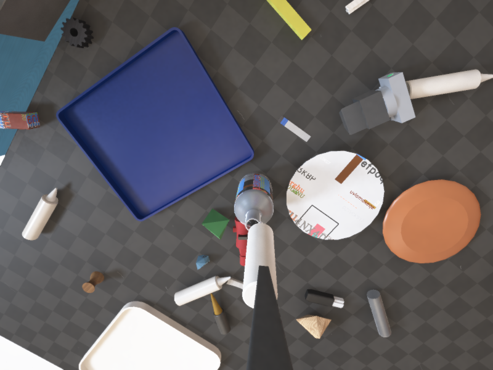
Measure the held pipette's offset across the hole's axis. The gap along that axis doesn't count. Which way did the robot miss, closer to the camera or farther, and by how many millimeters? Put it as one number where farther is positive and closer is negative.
-18 mm
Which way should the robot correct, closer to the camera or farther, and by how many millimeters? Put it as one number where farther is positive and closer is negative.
+18 mm
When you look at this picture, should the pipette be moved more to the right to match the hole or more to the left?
left
